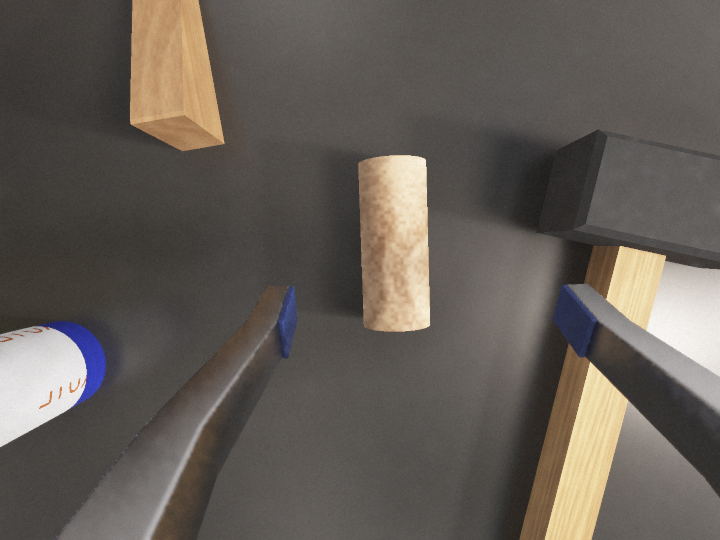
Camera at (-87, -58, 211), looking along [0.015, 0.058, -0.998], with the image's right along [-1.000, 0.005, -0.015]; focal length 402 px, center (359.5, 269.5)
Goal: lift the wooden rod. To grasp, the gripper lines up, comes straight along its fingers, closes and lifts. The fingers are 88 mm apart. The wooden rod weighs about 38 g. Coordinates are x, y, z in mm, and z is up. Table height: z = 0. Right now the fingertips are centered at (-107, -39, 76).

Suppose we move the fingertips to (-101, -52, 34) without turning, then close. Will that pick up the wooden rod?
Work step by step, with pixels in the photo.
Open fingertips: (297, 260) and (497, 259)
Their height above the table: 34 mm
Way in: clear.
The fingers overlap it by 1 mm from their tips.
They meet a corner or a slope.
That's too steep for friction to hold.
Answer: No

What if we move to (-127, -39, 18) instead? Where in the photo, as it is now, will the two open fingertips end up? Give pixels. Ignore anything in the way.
(357, 286) and (540, 285)

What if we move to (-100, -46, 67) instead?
(280, 280) and (525, 278)

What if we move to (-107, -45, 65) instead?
(300, 282) and (543, 281)

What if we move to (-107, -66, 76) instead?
(294, 221) and (558, 219)

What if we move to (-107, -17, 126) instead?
(258, 434) and (662, 433)
